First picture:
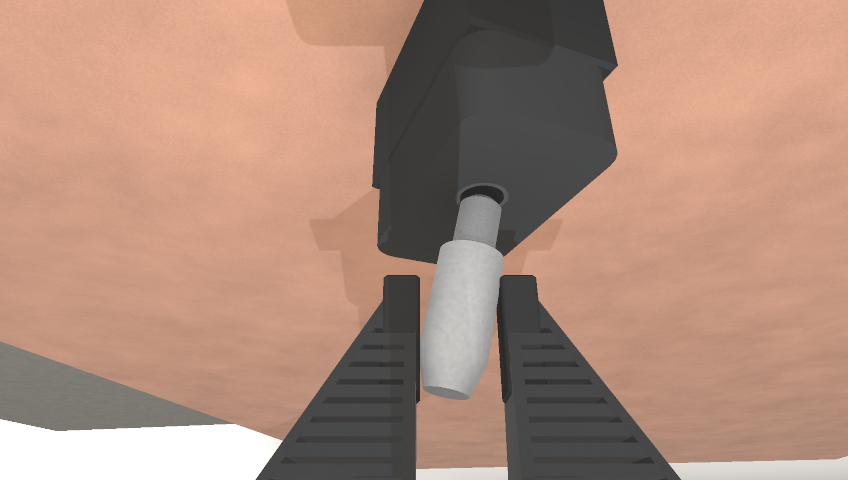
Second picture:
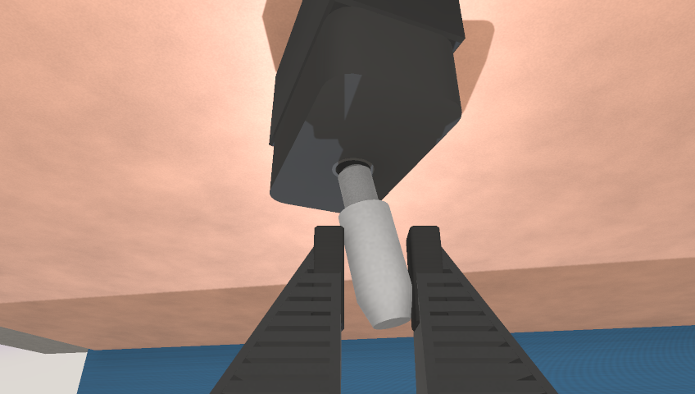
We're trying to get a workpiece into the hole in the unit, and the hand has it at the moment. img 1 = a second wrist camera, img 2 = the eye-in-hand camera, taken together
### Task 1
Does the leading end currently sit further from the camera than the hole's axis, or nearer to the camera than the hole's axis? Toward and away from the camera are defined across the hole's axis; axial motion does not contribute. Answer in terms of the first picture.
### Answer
further
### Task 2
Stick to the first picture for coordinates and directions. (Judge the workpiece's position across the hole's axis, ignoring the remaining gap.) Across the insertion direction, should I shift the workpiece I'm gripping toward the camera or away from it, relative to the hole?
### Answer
I should shift it toward the camera.
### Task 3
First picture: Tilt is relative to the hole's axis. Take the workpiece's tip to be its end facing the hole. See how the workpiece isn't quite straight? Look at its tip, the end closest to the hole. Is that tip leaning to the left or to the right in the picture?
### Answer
Right
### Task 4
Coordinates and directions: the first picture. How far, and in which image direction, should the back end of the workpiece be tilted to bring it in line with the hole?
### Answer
12° to the right
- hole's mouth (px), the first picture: (481, 197)
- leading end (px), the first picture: (481, 202)
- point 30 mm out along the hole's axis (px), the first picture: (489, 320)
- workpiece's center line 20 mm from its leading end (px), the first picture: (467, 280)
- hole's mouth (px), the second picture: (353, 169)
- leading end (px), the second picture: (353, 170)
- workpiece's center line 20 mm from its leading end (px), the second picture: (368, 232)
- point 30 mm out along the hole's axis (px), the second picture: (353, 268)
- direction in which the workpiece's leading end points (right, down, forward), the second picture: [-0.20, -0.85, 0.48]
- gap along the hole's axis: 1 mm
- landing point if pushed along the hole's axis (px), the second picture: (353, 168)
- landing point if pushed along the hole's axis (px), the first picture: (481, 199)
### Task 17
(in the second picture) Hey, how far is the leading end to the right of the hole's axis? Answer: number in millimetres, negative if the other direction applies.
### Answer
0
